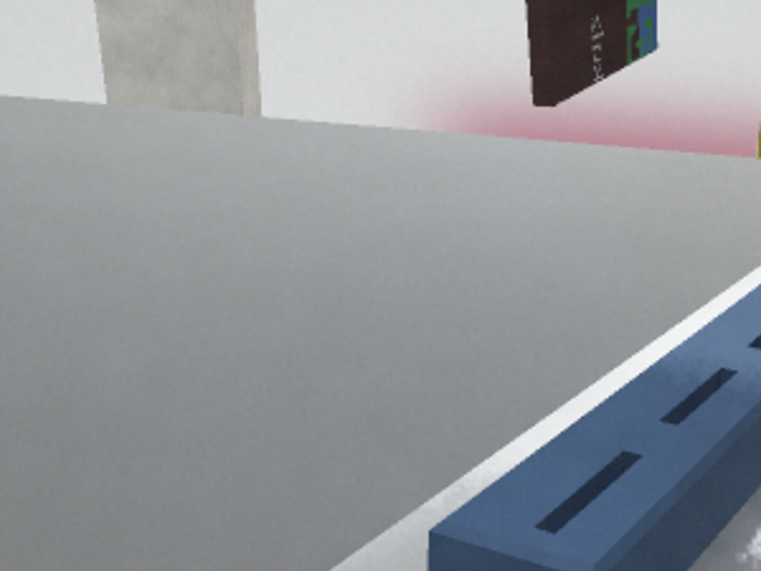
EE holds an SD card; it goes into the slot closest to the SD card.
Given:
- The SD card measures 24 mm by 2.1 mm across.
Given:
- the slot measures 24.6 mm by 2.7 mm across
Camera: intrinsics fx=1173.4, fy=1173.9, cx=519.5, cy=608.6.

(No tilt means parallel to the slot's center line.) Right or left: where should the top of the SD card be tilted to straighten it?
right

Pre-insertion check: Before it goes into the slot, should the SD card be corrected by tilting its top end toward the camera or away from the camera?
Its top end should be tilted 5° away from the camera.

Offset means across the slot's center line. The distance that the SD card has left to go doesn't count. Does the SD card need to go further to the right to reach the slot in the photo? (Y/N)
Y
